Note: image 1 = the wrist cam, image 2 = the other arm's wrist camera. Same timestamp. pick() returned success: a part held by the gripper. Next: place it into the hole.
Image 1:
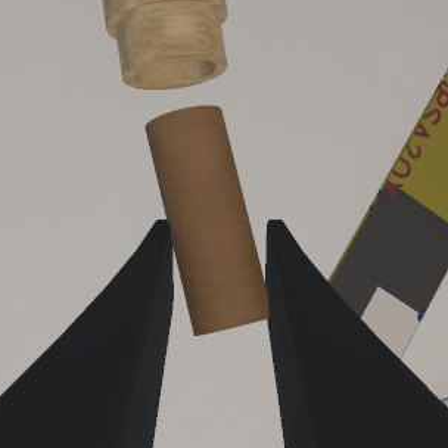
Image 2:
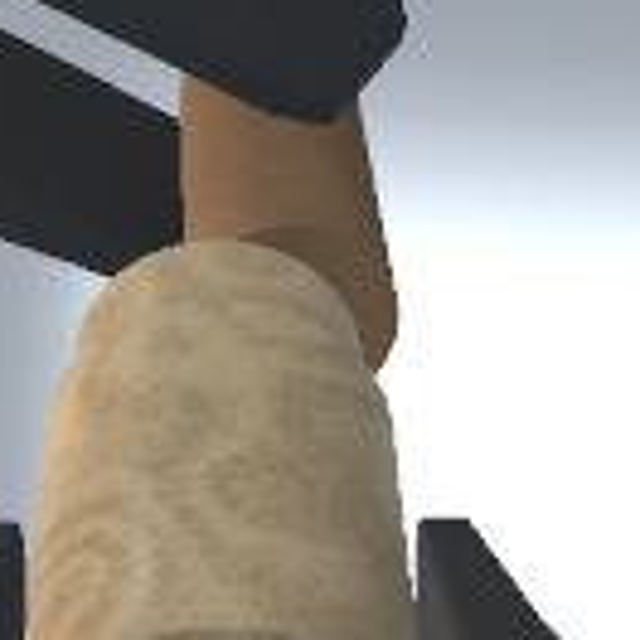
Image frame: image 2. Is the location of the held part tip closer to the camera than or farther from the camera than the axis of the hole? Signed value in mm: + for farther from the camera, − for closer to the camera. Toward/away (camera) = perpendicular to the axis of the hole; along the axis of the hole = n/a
+1.4
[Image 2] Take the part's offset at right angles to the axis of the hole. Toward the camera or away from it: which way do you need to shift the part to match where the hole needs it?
Toward
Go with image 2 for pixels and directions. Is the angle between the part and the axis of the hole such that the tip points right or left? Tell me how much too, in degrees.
1 deg right
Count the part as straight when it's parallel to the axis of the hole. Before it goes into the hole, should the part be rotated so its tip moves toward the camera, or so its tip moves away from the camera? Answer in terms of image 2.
It should be rotated so its tip moves away from the camera.
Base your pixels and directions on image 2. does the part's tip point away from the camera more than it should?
no
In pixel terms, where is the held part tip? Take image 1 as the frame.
(183, 119)
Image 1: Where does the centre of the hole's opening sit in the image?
(175, 73)
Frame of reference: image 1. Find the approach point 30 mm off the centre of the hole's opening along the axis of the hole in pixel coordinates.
(202, 245)
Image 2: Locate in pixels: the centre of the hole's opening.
(218, 364)
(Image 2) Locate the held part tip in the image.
(293, 321)
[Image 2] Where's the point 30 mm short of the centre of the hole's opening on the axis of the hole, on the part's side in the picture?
(215, 135)
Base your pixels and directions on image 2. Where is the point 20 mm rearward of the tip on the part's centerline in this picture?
(278, 191)
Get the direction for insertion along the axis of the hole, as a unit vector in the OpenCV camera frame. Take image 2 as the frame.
[0.02, 0.60, -0.80]
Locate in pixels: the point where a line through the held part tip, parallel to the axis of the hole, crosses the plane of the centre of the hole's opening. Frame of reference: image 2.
(297, 380)
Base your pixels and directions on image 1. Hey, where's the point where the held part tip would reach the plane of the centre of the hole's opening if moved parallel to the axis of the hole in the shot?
(177, 82)
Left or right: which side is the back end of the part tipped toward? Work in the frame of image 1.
Right
